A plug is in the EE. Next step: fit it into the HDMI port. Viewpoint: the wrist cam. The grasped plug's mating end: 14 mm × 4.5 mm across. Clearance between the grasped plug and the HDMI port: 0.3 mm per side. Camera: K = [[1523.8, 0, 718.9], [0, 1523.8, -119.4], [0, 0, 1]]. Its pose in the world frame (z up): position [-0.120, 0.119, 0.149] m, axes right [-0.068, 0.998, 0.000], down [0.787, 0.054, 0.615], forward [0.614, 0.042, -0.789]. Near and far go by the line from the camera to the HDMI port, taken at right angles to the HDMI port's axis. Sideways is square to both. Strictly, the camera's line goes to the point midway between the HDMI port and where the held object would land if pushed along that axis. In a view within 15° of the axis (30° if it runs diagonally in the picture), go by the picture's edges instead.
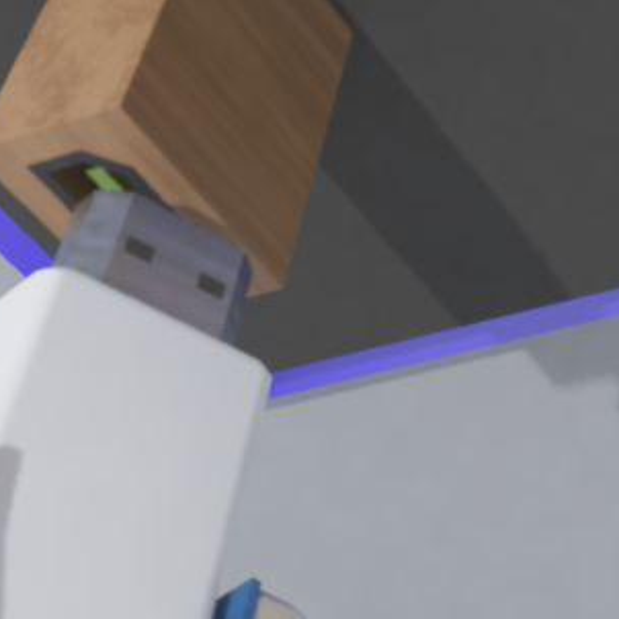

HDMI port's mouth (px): (133, 222)
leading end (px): (174, 232)
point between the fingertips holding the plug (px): (79, 543)
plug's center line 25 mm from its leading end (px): (65, 558)
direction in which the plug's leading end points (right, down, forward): [0.01, -0.66, 0.75]
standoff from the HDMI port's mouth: 0.3 cm
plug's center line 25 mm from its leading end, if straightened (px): (62, 548)
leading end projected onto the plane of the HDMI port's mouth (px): (183, 206)
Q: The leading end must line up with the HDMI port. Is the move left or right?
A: left
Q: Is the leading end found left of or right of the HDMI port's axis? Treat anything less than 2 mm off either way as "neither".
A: right
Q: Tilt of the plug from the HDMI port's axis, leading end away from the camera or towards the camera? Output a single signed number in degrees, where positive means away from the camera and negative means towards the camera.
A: -3
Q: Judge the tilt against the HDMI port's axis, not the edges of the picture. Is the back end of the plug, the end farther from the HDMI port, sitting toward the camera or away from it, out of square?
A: Away from it
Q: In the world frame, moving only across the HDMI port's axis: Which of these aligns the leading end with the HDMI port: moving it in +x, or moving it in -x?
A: +x
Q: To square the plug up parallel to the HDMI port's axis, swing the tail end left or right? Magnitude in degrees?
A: left, 1°
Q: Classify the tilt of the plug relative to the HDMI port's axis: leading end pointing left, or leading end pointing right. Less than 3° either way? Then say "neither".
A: neither
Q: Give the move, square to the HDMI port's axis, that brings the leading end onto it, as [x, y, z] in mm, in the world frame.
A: [2.3, -4.2, 0.0]
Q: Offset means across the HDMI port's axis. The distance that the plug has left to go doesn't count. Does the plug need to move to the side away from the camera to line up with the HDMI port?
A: Yes
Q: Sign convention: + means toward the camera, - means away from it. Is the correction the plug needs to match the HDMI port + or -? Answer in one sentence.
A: The correction is -.
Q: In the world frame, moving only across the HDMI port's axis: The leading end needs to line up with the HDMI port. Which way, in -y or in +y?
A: -y
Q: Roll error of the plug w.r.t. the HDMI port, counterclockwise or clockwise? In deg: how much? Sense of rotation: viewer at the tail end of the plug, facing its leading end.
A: counterclockwise, 22°
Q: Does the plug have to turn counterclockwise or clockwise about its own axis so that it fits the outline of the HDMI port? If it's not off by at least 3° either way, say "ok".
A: clockwise
